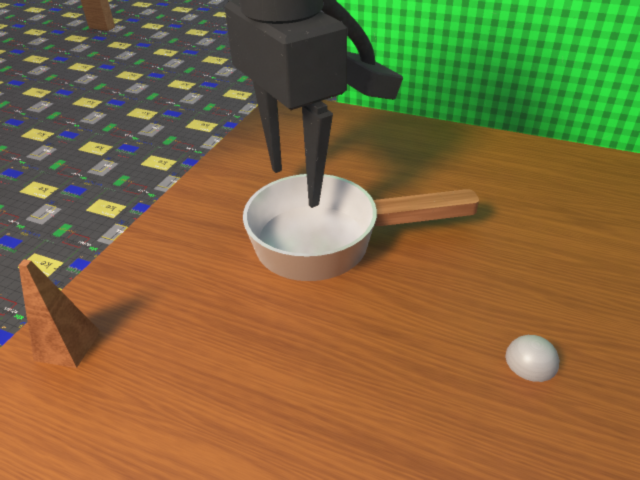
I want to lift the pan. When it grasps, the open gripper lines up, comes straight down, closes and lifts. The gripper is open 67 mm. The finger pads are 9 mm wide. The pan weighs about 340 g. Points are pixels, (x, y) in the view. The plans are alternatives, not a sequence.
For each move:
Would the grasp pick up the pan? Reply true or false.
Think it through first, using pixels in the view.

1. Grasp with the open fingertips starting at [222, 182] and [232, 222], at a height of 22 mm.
Way in: clear.
Between the pads: nothing. They close 9 mm to the side of it.
Answer: false

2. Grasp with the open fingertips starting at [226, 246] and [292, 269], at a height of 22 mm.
Way in: a finger hits the pan at [293, 254].
Answer: false
